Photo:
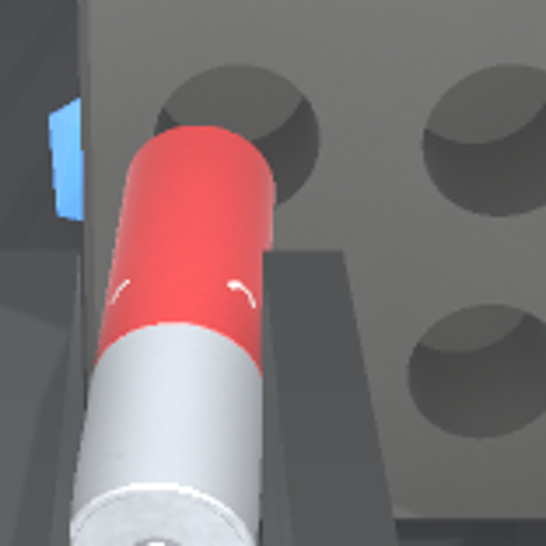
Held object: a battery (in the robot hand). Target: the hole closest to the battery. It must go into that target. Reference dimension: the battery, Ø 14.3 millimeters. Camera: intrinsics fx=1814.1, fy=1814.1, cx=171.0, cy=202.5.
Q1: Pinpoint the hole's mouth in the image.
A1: [236, 142]

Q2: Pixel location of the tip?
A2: [200, 186]

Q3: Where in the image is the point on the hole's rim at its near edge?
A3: [232, 64]

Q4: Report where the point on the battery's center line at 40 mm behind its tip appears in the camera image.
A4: [169, 467]

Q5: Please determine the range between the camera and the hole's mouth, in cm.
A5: 18.3 cm

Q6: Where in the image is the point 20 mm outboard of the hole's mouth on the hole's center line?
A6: [243, 232]

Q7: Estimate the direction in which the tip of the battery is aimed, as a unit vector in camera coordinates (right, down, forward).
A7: [0.07, -0.56, 0.83]

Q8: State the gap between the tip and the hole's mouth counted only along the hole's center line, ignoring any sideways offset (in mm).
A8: 8.7 mm

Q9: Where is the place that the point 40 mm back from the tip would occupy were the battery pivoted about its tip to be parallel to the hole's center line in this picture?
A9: [207, 410]

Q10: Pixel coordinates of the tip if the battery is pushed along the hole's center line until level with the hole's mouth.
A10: [199, 148]

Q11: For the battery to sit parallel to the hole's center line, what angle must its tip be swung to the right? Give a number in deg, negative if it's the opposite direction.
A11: -5

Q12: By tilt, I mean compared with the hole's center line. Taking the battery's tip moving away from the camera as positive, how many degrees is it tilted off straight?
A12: -8°

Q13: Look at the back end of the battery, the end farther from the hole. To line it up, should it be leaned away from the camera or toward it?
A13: Toward it

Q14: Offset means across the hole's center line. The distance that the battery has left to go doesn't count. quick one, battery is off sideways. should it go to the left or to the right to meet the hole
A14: to the right

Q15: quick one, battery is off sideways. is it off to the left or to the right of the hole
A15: to the left
